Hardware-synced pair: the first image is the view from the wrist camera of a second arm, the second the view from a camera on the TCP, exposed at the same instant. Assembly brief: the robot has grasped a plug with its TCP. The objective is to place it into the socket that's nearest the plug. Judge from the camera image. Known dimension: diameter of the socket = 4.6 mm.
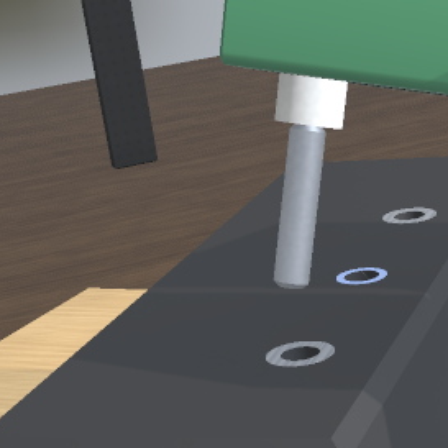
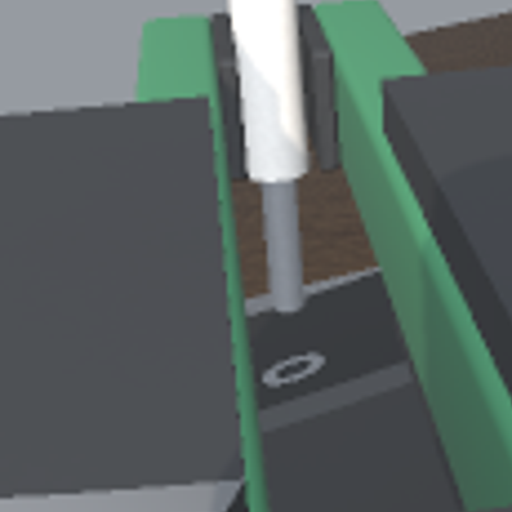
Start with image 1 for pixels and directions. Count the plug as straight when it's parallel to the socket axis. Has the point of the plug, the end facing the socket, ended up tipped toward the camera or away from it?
Toward the camera

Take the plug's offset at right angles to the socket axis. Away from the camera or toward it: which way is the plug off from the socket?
away

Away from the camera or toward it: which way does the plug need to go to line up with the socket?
toward

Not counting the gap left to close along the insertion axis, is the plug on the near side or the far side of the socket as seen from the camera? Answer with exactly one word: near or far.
far

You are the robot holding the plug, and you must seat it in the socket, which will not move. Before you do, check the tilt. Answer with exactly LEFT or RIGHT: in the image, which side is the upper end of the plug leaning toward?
RIGHT

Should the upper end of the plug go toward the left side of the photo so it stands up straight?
Yes
